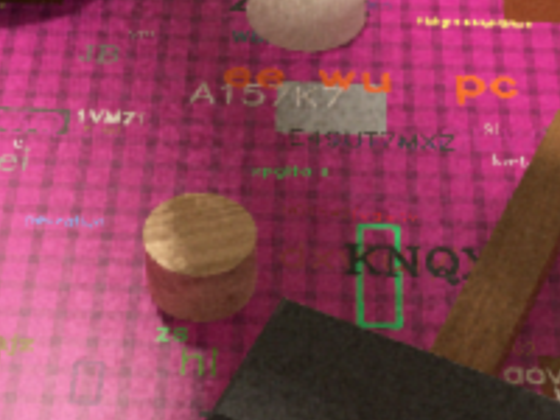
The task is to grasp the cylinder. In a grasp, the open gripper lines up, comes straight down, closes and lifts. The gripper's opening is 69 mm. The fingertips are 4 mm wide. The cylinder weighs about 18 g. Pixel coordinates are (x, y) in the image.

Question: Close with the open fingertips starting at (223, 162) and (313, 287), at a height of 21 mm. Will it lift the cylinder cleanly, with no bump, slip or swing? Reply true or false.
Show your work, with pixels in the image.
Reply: Way in: clear.
Between the pads: nothing. They close 3 mm to the side of it.
Answer: false
